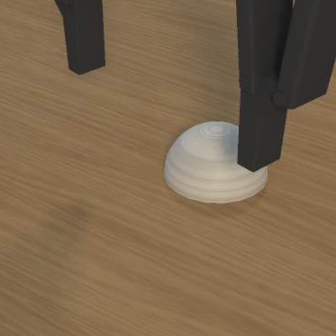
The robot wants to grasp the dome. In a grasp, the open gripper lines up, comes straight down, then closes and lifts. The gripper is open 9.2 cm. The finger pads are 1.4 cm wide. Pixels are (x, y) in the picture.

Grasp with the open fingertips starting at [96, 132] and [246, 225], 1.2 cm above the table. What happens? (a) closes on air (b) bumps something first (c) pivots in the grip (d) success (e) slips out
a
